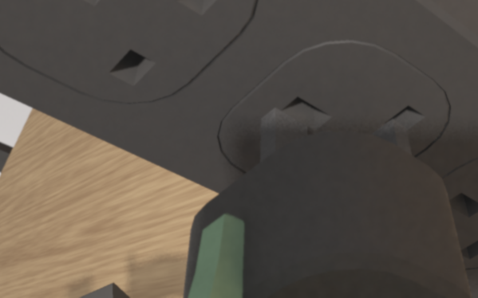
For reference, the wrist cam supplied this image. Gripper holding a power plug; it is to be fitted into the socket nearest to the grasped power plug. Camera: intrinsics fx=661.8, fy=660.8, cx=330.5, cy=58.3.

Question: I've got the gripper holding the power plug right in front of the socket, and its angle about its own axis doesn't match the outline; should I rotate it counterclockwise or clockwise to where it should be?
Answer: Rotate it 2° counterclockwise.
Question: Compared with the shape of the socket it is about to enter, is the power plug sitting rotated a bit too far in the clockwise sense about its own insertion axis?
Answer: Yes
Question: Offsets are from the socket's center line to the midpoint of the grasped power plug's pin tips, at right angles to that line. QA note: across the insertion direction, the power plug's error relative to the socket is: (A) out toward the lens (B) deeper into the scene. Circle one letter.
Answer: A
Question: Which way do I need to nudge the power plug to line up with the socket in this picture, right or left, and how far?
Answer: Right, 4.3 mm
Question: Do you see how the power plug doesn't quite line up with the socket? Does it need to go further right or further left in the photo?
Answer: It needs to go further right.
